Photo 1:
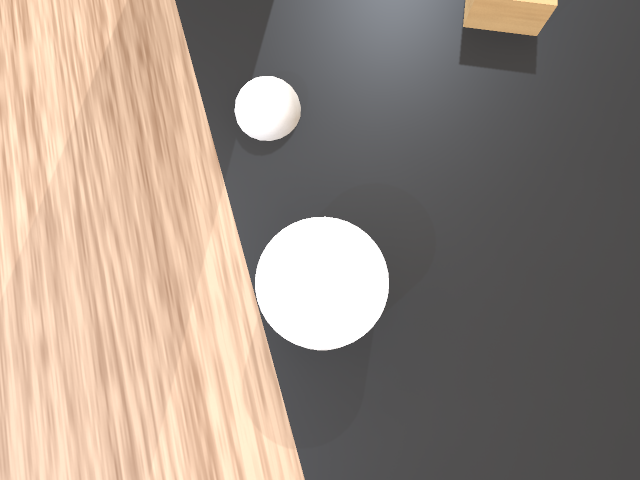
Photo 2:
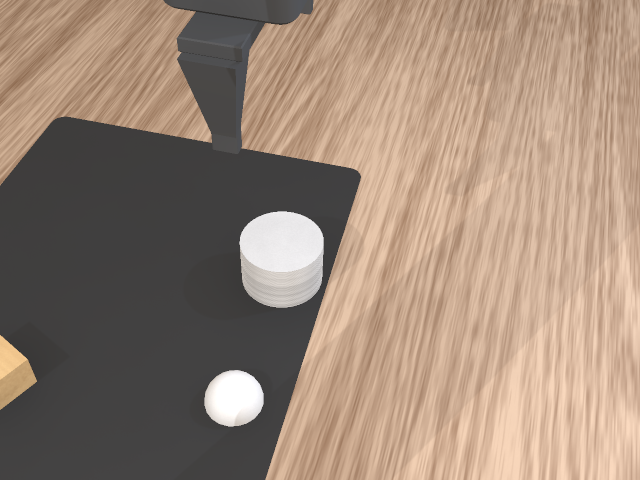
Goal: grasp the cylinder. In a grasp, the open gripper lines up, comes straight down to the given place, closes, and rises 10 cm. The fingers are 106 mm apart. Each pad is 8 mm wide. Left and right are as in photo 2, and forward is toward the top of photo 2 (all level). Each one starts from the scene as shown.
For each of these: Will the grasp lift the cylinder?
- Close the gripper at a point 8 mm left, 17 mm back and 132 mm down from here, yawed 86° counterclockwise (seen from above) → No
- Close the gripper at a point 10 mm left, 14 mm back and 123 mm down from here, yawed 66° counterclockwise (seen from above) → No
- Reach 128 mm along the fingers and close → Yes
